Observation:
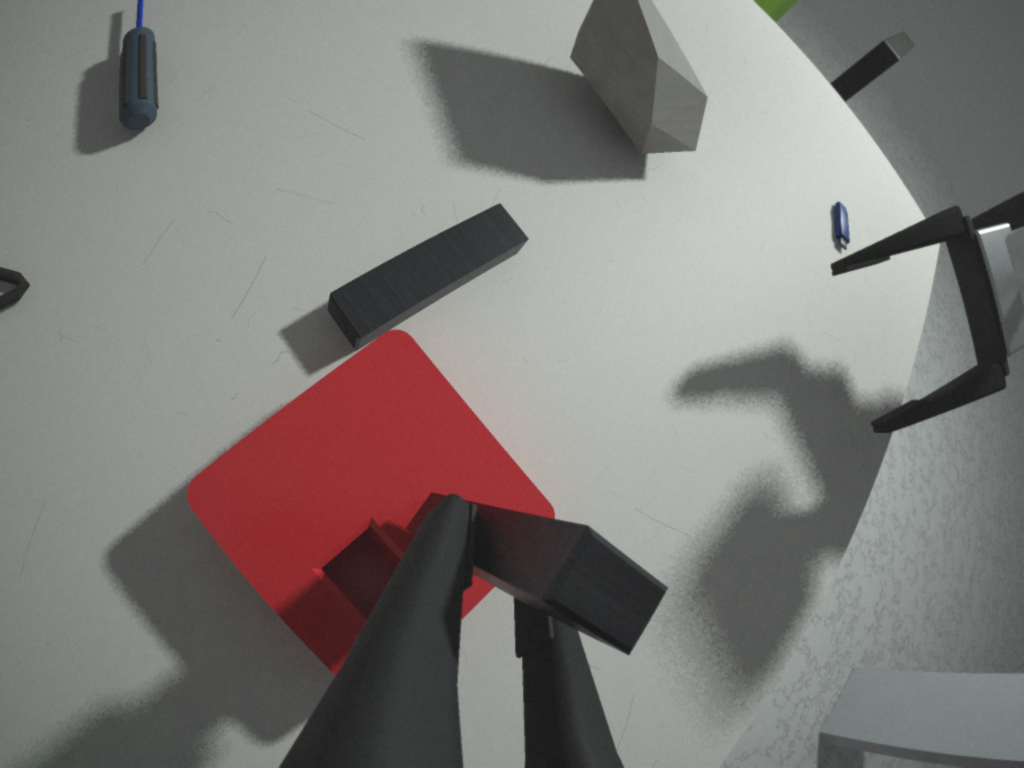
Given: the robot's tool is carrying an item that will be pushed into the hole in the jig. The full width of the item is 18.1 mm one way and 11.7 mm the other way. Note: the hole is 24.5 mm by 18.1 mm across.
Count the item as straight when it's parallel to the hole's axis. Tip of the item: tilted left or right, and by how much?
Left by 3°
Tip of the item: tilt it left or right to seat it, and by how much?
Right by 3°
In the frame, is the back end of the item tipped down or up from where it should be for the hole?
down
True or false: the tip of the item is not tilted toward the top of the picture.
False
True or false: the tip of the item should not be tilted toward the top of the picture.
True
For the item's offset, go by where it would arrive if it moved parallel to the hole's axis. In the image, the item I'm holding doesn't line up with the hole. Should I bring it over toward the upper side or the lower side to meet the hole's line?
lower
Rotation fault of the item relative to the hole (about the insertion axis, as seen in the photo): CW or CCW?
CCW
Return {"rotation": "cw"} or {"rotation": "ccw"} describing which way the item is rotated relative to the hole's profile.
{"rotation": "ccw"}
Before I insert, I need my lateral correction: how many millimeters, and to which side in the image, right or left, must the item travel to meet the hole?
16.9 mm, left
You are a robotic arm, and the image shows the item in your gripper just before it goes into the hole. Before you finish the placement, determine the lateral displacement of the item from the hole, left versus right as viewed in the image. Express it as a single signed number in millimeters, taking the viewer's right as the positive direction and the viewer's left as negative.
+16.9 mm
